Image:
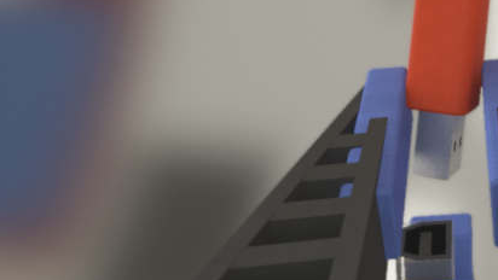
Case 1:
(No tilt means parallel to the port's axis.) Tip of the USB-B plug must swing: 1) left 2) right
2

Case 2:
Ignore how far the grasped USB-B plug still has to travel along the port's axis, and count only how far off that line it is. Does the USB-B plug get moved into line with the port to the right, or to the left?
left

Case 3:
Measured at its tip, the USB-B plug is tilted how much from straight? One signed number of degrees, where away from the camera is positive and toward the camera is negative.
-16°

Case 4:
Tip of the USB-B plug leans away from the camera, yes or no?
No
